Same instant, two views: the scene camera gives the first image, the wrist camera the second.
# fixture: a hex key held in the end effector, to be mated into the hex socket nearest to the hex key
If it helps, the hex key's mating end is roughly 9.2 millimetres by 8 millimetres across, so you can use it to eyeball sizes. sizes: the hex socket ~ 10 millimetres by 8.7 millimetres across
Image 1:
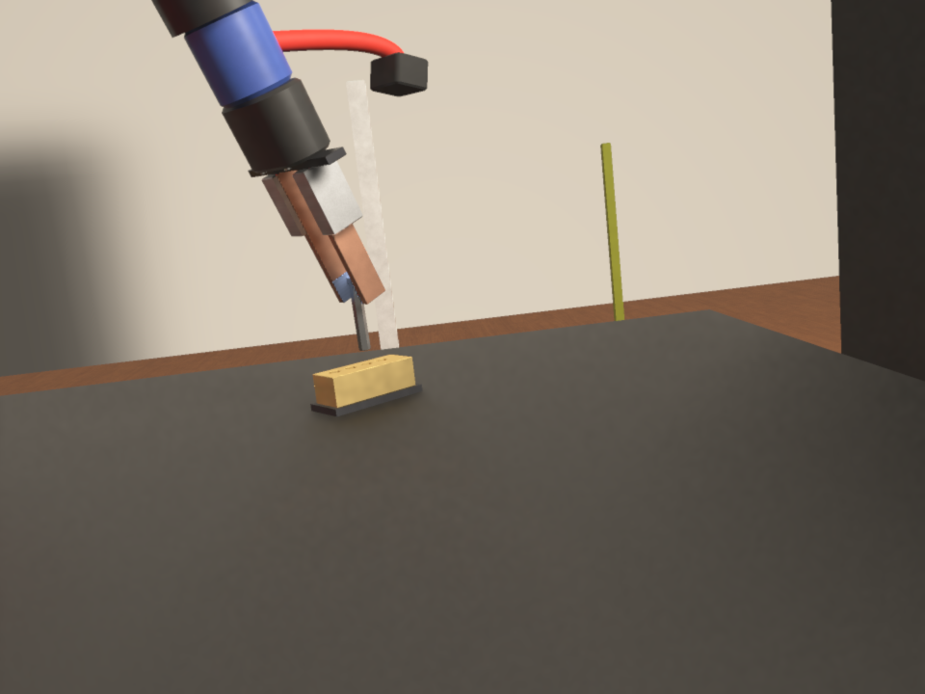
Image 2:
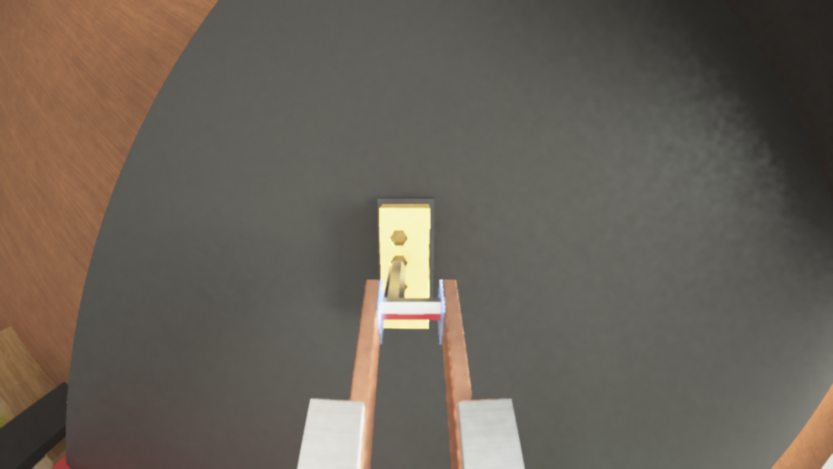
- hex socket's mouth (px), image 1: (365, 363)
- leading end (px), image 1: (364, 349)
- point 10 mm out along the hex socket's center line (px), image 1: (364, 351)
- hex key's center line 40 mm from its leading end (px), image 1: (357, 299)
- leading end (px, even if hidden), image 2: (397, 267)
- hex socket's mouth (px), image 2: (398, 263)
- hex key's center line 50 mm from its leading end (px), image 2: (393, 303)
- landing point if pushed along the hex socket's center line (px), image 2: (398, 262)
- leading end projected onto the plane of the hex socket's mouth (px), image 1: (366, 363)
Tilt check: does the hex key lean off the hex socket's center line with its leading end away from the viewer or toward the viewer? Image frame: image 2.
toward
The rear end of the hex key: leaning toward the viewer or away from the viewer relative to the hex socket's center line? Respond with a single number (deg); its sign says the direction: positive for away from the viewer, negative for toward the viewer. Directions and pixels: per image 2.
2
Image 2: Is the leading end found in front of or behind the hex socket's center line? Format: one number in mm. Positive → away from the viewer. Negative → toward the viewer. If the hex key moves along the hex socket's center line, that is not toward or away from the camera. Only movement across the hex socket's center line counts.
-1
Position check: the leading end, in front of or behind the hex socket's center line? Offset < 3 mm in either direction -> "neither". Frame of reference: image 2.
neither
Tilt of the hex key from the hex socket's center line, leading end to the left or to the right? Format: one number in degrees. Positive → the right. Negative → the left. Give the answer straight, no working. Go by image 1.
1
